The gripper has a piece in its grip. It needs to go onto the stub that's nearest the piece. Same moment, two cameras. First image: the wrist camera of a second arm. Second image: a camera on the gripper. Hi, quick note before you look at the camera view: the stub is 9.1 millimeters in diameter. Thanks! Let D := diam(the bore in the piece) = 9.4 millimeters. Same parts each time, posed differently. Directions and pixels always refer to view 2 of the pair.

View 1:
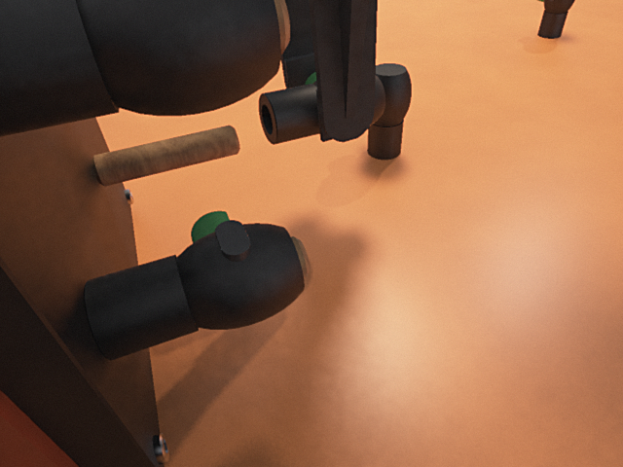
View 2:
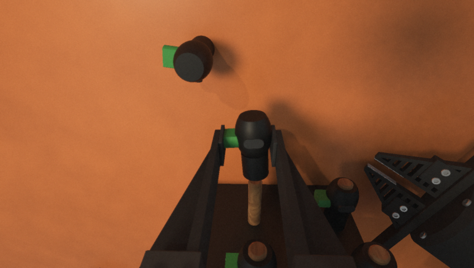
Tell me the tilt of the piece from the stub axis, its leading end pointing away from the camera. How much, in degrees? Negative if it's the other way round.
-2
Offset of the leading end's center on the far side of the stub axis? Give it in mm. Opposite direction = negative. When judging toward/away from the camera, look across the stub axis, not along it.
-4
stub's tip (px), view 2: (255, 180)
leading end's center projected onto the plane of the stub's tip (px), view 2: (255, 185)

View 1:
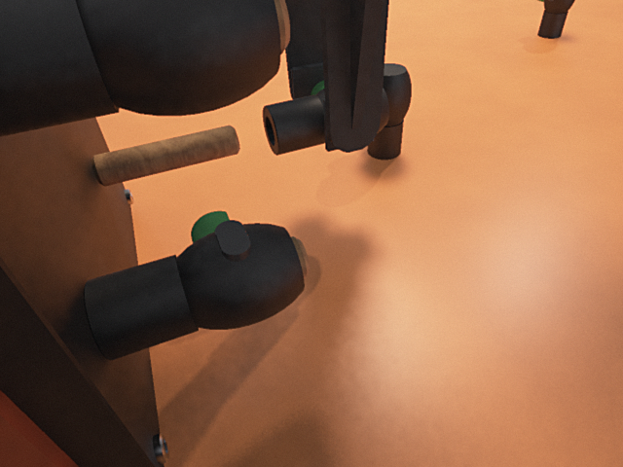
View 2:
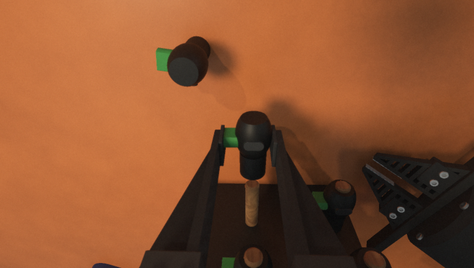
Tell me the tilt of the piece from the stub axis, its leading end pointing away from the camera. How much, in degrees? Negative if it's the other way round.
0
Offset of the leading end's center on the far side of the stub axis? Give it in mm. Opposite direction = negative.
0
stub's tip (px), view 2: (252, 183)
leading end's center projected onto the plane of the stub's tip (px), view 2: (252, 183)

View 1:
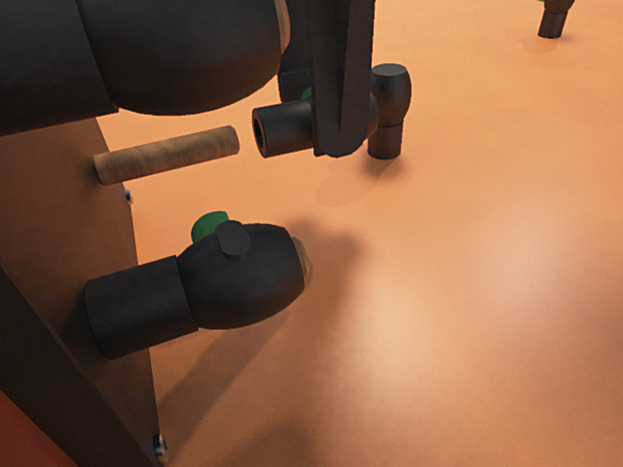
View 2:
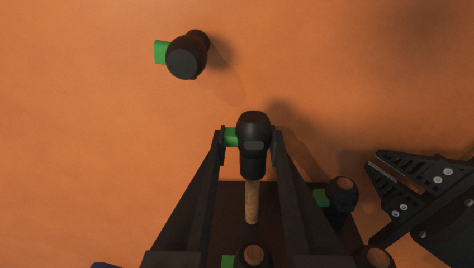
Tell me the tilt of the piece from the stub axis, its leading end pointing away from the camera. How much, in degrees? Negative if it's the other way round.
-2
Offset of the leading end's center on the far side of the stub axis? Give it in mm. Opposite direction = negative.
0
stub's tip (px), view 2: (252, 180)
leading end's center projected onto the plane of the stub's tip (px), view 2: (252, 180)
